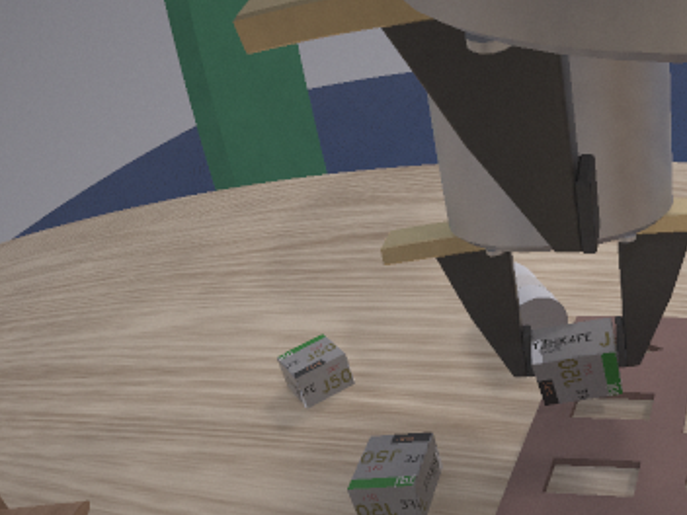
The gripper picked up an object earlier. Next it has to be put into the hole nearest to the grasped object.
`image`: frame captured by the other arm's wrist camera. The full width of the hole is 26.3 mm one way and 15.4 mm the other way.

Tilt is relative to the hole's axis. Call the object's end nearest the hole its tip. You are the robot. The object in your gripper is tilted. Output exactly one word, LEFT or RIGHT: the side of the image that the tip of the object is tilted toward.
RIGHT
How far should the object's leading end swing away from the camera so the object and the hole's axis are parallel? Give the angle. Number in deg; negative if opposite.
-18
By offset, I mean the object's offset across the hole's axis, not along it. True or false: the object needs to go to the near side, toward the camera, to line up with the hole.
True
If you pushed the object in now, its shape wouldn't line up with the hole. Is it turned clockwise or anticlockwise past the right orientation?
It's turned anticlockwise past it.
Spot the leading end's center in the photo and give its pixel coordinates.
(582, 383)
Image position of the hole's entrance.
(612, 404)
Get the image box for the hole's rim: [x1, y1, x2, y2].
[569, 390, 655, 420]
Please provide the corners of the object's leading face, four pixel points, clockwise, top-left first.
(543, 372), (619, 360), (623, 394), (545, 406)
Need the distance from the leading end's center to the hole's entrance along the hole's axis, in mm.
7.3 mm
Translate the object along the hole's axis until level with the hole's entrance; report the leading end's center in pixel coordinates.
(584, 401)
